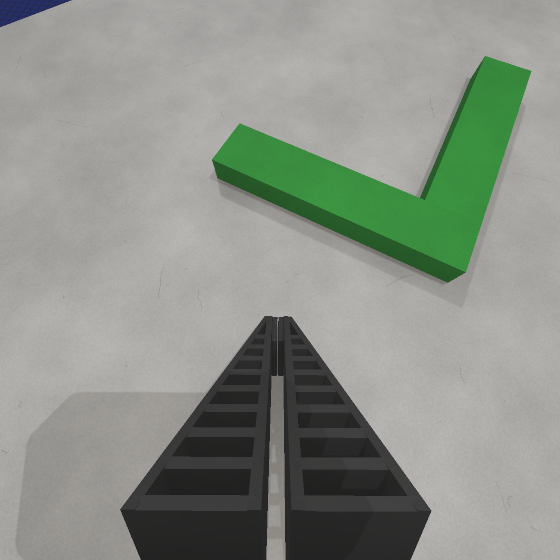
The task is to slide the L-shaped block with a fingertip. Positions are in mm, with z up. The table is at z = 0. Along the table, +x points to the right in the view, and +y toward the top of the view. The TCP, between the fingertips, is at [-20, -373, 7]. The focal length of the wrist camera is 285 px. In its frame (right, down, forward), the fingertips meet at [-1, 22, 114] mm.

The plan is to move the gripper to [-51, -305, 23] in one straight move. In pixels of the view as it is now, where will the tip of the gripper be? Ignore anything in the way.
[206, 166]

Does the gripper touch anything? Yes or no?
No

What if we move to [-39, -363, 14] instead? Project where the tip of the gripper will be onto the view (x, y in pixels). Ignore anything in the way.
[229, 304]

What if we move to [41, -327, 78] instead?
[551, 72]
